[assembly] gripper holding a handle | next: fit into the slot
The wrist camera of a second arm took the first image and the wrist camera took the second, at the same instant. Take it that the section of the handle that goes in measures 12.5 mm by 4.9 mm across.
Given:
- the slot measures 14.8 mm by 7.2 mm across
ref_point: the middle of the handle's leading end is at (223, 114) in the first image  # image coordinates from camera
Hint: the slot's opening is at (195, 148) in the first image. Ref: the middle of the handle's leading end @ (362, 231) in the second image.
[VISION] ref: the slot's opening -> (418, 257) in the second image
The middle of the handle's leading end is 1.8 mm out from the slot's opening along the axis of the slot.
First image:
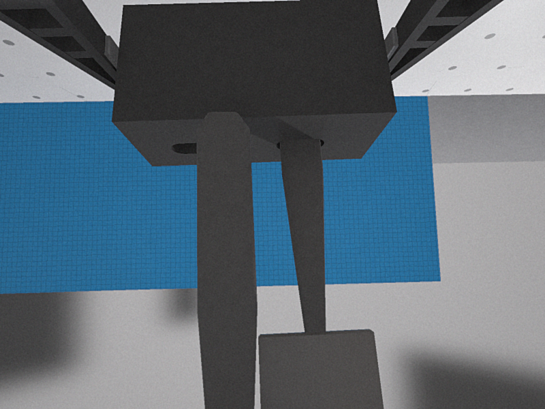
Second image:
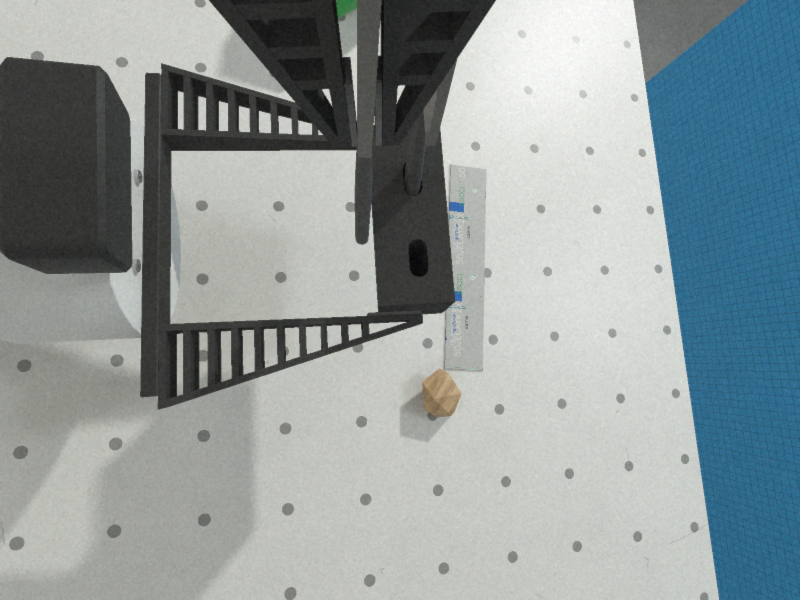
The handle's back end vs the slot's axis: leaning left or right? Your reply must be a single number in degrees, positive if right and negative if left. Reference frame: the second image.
2.8
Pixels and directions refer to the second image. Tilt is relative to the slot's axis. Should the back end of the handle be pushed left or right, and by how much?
Left, 2.8°
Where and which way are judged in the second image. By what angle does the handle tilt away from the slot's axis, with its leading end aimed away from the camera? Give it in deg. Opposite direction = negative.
-0.8
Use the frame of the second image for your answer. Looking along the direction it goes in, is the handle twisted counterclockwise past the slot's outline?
No.
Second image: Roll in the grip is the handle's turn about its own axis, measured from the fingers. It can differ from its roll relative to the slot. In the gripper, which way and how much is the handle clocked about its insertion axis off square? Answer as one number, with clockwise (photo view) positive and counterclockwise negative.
4.7°
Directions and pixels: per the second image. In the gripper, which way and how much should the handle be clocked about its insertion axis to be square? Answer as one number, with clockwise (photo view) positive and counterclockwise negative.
-4.7°
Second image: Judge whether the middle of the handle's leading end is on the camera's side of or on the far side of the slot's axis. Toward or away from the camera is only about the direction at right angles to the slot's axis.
far side
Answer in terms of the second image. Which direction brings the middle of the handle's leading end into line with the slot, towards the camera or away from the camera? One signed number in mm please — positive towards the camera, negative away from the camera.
8
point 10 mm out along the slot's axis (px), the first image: (195, 179)
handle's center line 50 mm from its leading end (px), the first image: (228, 338)
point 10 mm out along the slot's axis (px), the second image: (420, 251)
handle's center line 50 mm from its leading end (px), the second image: (363, 174)
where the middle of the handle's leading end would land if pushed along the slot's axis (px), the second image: (362, 233)
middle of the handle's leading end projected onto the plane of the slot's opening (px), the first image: (223, 108)
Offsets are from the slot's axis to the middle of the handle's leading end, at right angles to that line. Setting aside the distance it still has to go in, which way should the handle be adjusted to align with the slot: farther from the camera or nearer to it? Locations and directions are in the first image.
Farther
